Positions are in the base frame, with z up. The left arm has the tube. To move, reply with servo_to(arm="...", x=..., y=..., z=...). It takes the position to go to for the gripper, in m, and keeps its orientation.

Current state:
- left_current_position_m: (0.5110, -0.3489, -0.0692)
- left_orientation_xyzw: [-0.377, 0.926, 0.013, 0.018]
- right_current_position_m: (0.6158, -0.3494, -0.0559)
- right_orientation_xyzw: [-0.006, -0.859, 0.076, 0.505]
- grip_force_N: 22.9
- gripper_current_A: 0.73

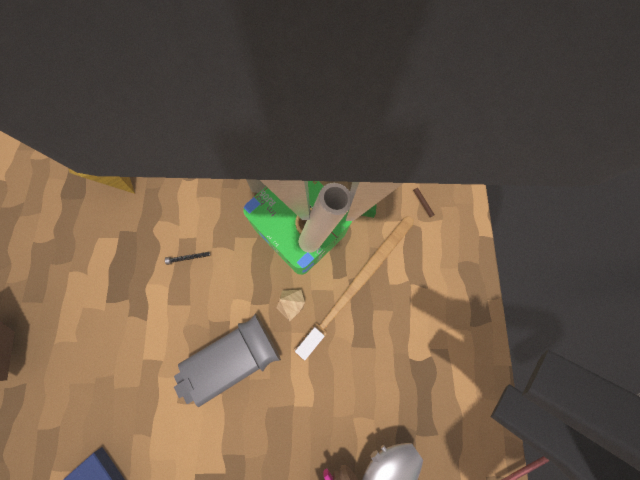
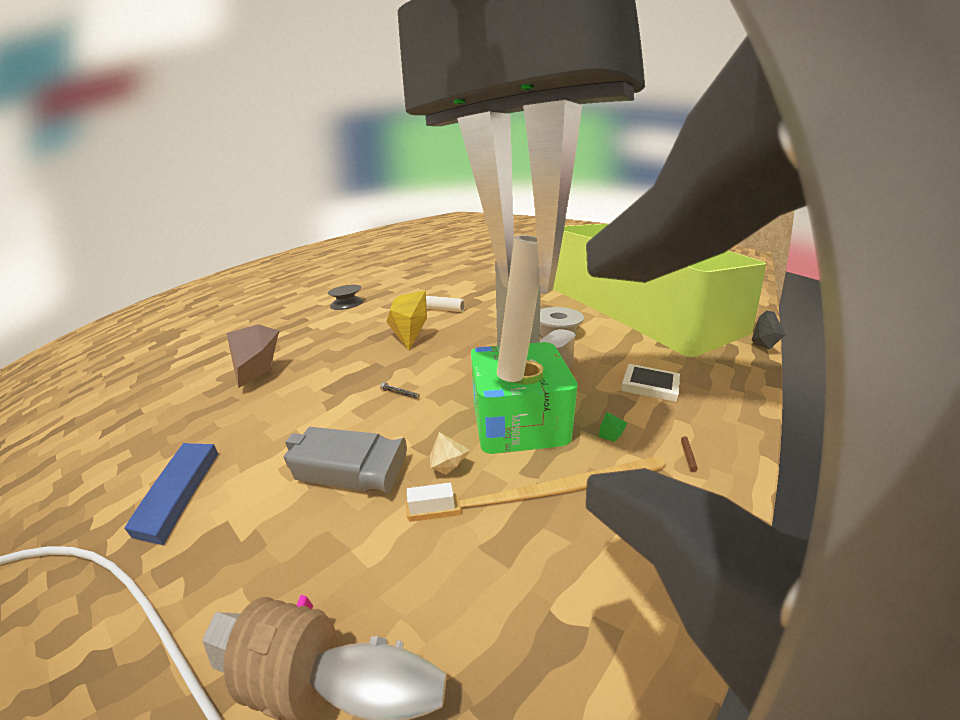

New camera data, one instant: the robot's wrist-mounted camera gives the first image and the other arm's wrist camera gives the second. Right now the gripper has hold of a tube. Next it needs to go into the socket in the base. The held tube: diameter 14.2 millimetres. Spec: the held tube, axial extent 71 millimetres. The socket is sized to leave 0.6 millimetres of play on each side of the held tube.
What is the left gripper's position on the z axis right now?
-0.0692 m
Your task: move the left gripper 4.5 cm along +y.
servo_to(arm="left", x=0.5110, y=-0.3039, z=-0.0692)
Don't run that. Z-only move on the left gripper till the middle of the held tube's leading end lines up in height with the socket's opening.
servo_to(arm="left", x=0.5110, y=-0.3489, z=-0.0720)
